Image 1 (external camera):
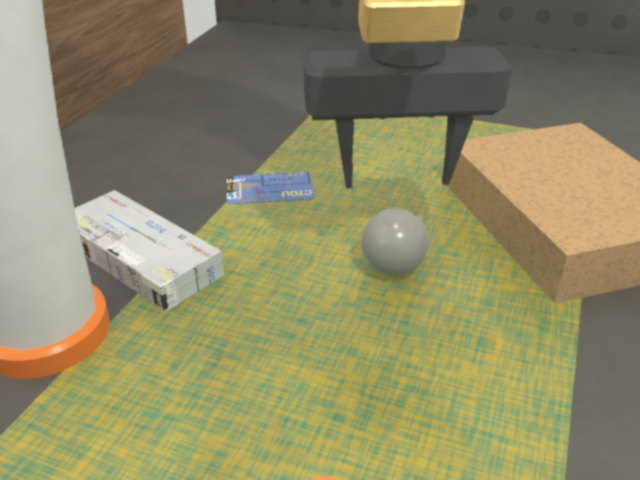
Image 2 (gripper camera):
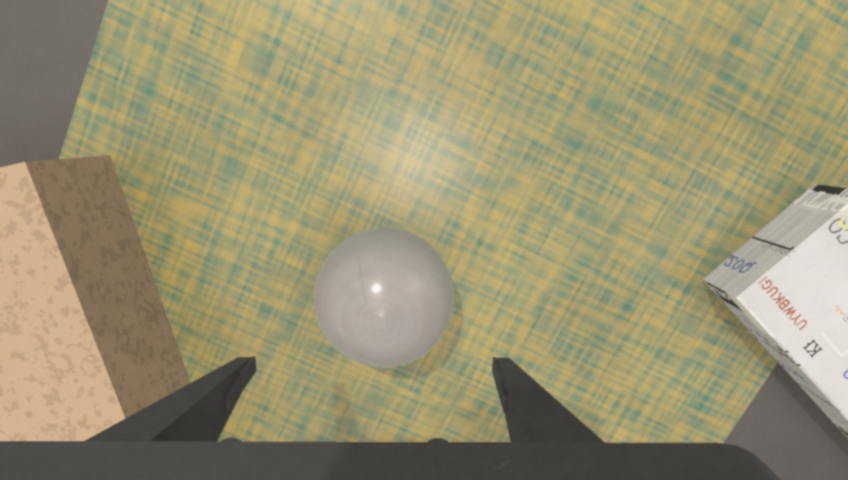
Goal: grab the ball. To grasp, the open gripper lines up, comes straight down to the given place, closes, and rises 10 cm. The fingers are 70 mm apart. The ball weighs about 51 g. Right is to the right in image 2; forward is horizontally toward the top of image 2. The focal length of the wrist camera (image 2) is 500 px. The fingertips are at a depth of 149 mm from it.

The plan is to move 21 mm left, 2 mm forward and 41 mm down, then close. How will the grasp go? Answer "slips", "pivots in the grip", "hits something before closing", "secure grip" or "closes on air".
hits something before closing

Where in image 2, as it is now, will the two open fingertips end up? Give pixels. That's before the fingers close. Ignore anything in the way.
(237, 308) and (423, 308)

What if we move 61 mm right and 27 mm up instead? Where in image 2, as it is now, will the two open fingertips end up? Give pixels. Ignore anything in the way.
(468, 413) and (754, 414)

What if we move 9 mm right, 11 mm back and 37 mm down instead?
(314, 345) and (500, 345)

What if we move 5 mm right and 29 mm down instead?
(298, 325) and (496, 326)
